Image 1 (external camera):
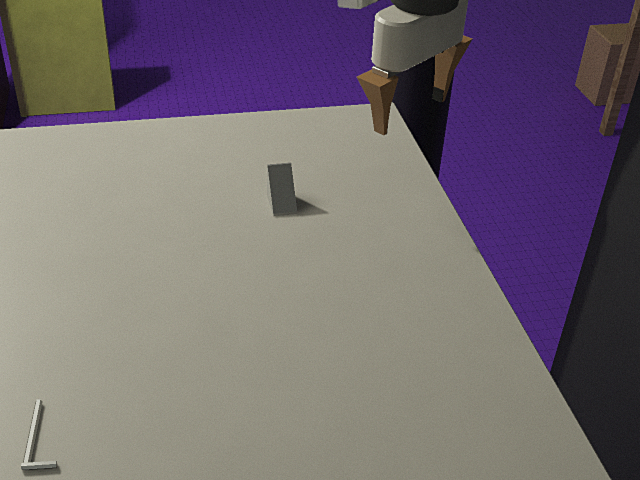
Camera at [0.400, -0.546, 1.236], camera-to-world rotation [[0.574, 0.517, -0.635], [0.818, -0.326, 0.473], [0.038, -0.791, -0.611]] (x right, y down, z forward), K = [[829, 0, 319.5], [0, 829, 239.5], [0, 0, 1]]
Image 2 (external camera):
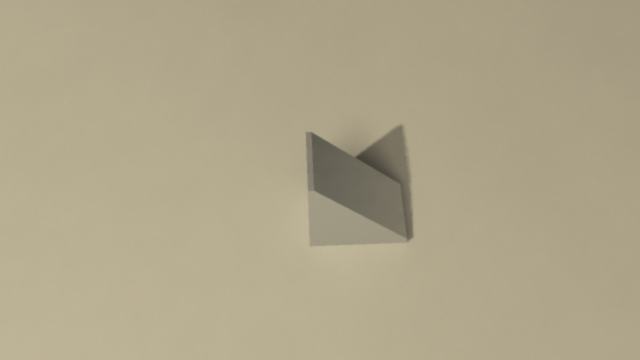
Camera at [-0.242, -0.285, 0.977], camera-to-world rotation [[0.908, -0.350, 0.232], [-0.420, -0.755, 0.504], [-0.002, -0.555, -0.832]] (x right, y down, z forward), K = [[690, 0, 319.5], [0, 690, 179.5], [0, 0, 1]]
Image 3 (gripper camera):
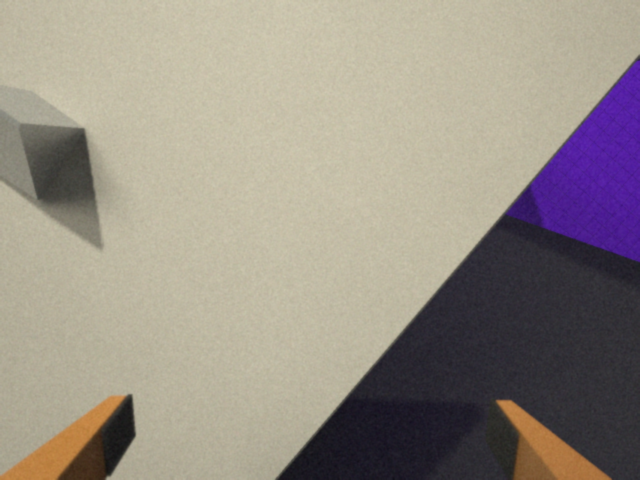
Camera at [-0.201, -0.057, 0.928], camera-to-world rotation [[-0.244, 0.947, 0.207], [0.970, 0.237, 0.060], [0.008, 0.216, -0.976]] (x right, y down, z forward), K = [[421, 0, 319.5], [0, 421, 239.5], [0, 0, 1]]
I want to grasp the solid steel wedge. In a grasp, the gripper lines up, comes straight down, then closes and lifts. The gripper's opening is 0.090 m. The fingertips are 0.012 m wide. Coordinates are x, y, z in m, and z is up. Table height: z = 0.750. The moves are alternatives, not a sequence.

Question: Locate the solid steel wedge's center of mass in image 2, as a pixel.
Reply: [343, 198]

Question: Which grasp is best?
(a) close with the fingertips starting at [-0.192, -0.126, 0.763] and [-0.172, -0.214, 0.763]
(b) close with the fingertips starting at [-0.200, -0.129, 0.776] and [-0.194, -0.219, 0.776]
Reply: (a)
